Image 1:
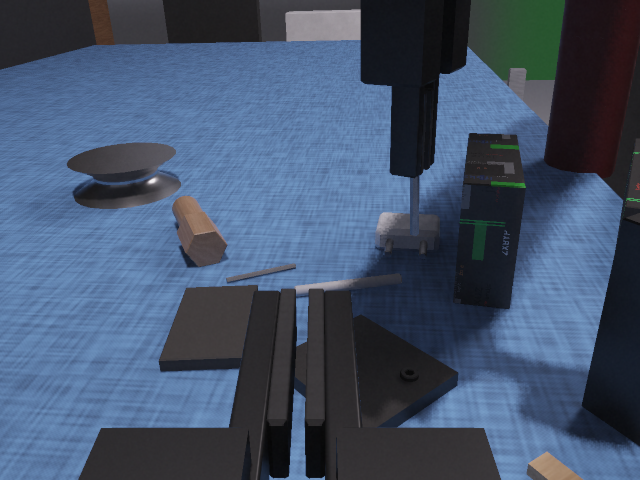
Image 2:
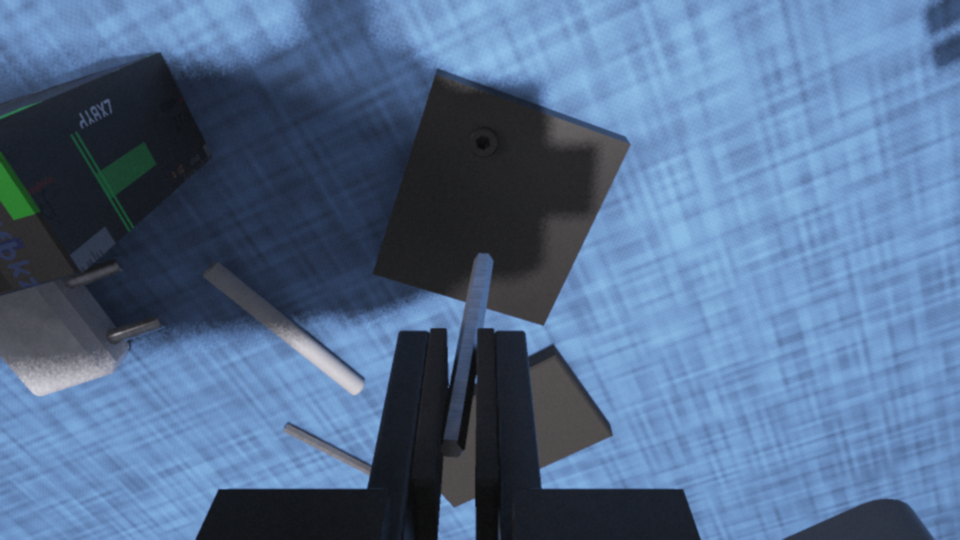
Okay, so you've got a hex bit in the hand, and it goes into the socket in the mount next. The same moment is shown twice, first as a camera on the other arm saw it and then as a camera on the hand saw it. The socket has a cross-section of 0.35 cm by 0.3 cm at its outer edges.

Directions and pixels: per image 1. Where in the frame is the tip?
(414, 234)
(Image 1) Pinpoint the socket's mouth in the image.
(409, 372)
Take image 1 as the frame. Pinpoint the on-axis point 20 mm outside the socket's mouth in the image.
(411, 328)
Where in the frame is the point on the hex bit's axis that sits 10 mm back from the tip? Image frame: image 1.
(414, 206)
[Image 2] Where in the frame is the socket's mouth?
(483, 143)
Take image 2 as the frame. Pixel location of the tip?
(483, 259)
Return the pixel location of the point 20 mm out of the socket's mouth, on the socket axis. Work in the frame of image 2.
(483, 172)
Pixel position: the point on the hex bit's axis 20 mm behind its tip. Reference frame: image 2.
(469, 339)
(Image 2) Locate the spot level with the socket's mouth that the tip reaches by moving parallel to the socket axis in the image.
(483, 146)
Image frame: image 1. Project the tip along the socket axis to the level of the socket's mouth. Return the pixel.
(408, 371)
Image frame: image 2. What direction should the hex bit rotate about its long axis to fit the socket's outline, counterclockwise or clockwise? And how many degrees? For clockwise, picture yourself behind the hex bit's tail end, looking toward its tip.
20 degrees clockwise
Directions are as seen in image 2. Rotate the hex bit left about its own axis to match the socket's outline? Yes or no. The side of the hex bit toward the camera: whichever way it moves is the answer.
no
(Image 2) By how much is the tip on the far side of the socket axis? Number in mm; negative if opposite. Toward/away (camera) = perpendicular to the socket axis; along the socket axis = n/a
0.6
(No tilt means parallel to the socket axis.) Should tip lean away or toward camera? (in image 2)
away
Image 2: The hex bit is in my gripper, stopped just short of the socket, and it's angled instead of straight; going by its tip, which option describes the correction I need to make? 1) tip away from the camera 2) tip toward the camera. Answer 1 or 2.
1
